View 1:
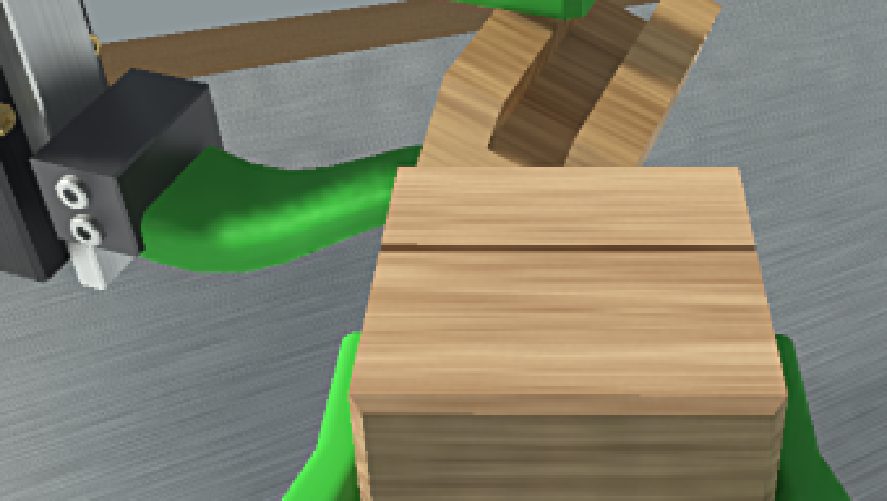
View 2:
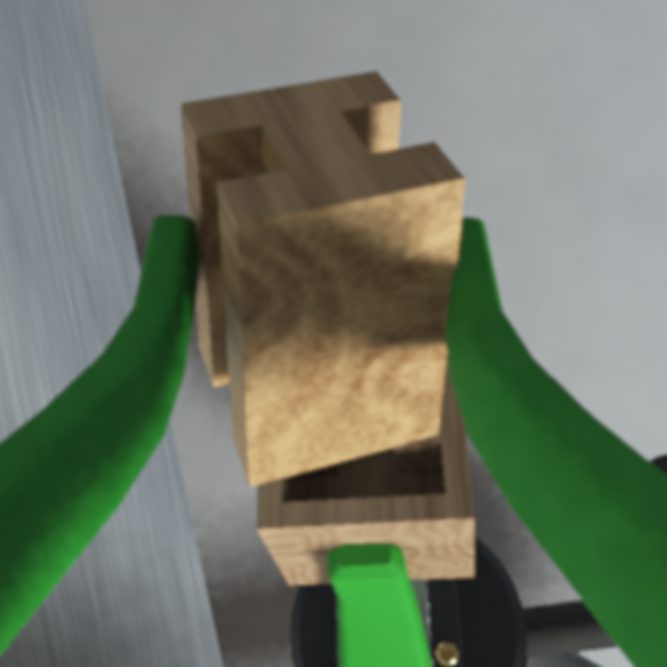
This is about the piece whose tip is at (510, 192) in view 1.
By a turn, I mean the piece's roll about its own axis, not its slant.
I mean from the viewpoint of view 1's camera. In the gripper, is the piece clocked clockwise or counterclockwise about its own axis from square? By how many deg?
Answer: clockwise, 20°
